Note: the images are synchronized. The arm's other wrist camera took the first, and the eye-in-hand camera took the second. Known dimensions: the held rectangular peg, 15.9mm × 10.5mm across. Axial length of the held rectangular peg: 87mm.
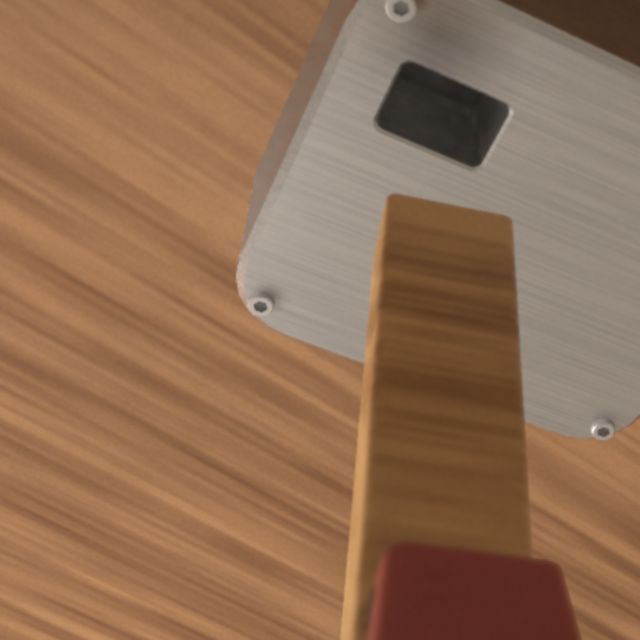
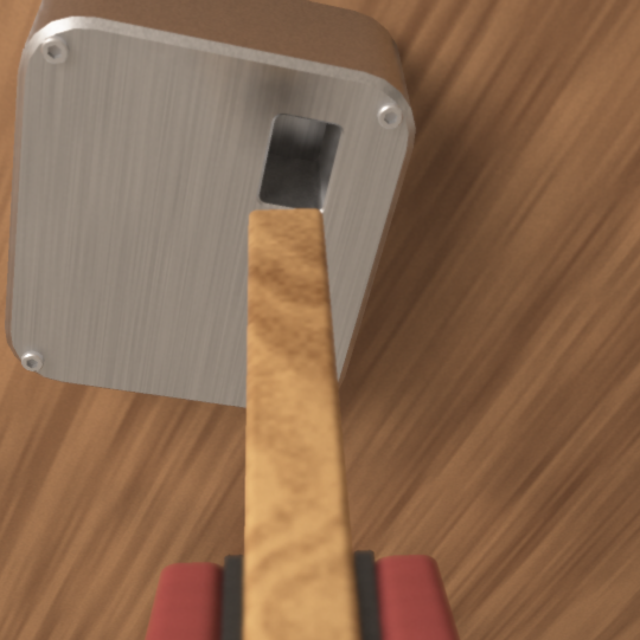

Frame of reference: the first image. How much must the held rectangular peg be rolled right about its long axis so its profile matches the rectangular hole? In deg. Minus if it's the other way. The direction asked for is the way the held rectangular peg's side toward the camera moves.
13
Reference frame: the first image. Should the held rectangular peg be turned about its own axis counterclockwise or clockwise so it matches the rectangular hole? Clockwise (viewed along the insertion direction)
clockwise
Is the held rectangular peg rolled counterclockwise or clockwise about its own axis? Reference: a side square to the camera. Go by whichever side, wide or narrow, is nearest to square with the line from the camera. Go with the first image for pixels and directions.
clockwise
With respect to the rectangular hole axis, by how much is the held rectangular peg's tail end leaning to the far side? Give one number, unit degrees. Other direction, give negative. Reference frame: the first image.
0
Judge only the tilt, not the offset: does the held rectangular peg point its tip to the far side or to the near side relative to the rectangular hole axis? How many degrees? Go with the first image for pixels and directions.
0°
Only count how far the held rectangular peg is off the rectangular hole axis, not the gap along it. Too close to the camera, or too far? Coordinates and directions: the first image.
Too far.
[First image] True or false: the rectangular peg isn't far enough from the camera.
False
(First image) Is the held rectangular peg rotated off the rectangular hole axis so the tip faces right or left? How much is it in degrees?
1° right
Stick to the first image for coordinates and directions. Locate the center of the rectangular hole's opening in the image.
(443, 117)
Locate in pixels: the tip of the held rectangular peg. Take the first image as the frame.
(442, 240)
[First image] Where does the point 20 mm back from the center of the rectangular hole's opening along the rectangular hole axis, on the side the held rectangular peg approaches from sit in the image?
(444, 193)
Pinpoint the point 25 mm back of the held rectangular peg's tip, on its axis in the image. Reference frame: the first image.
(440, 364)
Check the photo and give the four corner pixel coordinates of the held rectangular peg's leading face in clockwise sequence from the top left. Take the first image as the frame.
(387, 191), (515, 217), (494, 287), (371, 263)
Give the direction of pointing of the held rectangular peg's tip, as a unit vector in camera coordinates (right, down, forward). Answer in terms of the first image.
[-0.02, -0.66, 0.75]
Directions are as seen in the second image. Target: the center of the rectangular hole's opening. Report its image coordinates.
(299, 166)
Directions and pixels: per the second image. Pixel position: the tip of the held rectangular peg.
(287, 257)
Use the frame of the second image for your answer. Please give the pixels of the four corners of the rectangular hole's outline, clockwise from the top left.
(276, 114), (343, 127), (321, 214), (257, 203)
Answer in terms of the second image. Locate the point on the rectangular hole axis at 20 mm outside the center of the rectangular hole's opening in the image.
(302, 230)
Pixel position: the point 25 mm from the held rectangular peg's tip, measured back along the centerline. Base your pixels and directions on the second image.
(291, 359)
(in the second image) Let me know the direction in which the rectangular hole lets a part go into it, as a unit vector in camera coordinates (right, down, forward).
[-0.06, -0.66, 0.75]
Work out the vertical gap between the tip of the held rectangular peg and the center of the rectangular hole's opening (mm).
27.1
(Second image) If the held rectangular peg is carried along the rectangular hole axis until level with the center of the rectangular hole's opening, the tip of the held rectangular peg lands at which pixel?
(284, 167)
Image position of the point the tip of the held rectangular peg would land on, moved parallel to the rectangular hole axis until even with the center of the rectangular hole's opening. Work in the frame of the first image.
(440, 133)
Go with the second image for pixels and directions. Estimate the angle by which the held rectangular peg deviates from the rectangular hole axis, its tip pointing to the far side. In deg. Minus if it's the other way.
1
